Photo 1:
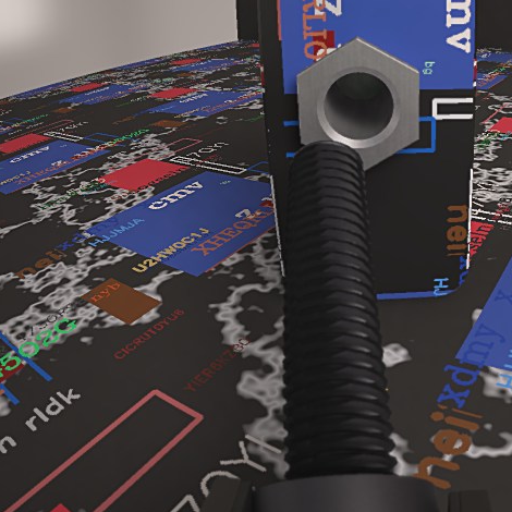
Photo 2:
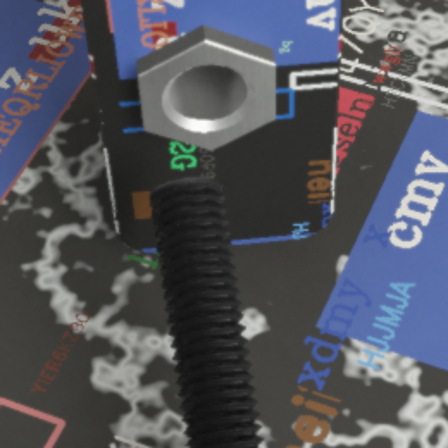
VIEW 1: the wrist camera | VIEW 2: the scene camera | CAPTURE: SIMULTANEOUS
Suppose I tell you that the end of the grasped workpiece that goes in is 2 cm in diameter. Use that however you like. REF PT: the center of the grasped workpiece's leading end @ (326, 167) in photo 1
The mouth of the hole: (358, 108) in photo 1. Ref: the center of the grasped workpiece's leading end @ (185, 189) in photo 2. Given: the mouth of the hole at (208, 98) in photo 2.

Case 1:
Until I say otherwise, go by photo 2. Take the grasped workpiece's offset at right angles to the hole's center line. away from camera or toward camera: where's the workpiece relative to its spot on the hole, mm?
away from camera, 10.3 mm
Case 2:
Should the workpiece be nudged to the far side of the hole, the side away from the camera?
No
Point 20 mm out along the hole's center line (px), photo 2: (215, 154)
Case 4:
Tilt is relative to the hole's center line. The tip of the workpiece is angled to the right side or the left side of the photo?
It is angled to the left side.
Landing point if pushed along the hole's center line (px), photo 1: (331, 143)
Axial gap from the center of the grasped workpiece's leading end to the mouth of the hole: 21.5 mm
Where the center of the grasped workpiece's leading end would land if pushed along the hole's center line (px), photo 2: (178, 129)
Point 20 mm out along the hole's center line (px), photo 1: (357, 126)
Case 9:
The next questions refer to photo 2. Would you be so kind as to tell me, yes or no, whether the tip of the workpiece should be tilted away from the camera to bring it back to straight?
Yes
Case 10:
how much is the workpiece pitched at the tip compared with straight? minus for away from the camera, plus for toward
+22°
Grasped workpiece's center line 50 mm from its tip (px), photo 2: (214, 375)
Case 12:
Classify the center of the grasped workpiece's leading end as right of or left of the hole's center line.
Left
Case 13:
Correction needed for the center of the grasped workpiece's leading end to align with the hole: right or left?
Right
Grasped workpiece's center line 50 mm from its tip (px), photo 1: (331, 334)
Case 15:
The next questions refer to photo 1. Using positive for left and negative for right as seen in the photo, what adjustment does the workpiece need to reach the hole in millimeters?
-6.5 mm
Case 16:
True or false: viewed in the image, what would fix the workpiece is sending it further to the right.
True
